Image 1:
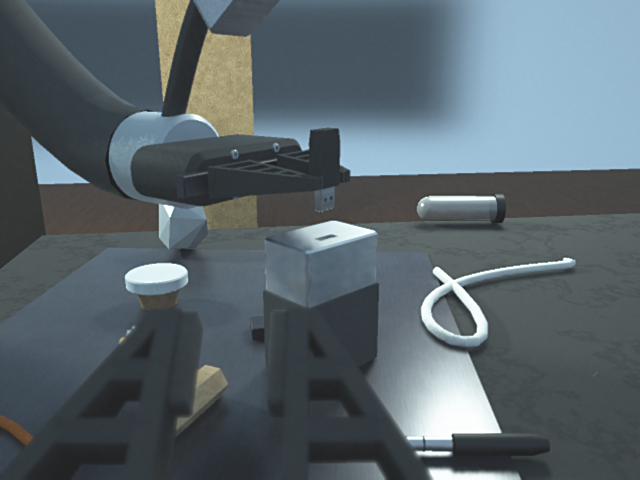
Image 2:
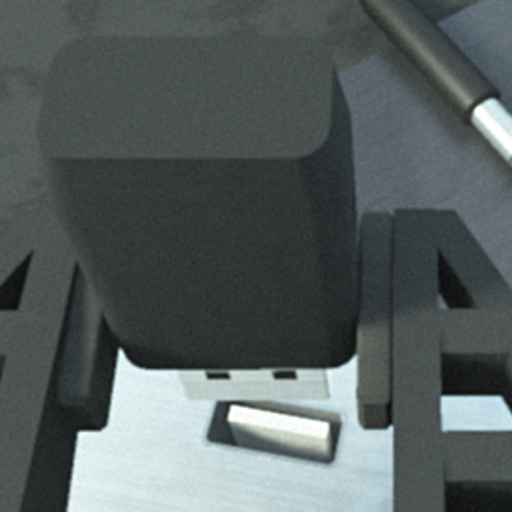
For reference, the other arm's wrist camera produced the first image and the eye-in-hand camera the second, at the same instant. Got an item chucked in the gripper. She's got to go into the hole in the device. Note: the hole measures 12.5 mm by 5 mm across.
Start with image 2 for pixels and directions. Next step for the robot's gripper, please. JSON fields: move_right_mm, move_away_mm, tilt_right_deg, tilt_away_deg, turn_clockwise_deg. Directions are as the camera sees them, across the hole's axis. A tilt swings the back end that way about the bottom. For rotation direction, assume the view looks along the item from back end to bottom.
{"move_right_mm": 0.1, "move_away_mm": 0.8, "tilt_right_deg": 0, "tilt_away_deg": 0, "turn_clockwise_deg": 11}
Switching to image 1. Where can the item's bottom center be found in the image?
(324, 209)
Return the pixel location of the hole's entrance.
(326, 237)
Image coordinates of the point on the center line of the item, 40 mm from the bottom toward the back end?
(324, 131)
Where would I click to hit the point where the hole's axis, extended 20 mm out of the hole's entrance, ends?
(326, 200)
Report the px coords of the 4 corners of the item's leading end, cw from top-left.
(314, 210), (327, 206), (334, 207), (321, 211)
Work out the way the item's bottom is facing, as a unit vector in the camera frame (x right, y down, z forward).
[0.00, 0.96, 0.28]
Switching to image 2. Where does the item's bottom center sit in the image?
(260, 375)
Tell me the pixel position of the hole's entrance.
(275, 427)
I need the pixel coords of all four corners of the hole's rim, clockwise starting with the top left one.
(219, 391), (344, 414), (333, 465), (204, 441)
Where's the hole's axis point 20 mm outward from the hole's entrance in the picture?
(253, 343)
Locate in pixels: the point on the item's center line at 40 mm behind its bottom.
(190, 104)
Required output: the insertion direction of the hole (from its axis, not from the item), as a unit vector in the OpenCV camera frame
[-0.01, 0.60, 0.80]
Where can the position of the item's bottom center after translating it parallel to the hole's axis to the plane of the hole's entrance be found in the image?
(276, 436)
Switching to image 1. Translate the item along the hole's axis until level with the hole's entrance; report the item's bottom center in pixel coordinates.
(324, 237)
